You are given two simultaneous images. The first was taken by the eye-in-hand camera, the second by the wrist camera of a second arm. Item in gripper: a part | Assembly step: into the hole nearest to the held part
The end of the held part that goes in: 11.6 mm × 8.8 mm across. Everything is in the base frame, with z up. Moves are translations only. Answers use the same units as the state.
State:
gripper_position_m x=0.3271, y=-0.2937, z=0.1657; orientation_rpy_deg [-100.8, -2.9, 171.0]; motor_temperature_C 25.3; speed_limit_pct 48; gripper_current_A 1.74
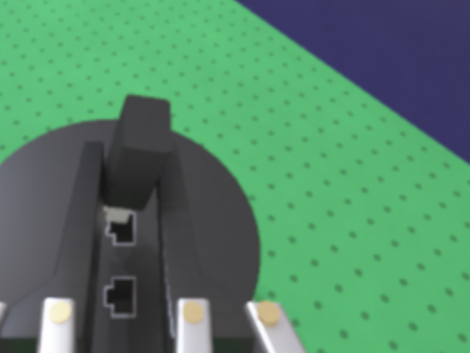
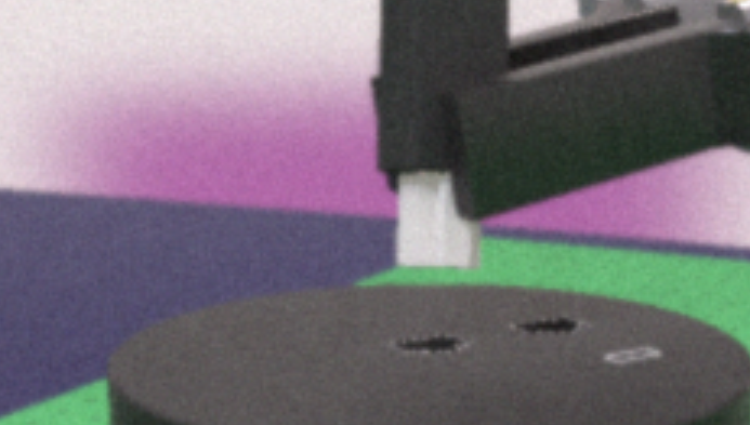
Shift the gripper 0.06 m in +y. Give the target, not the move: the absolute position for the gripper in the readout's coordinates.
x=0.3271, y=-0.2337, z=0.1657
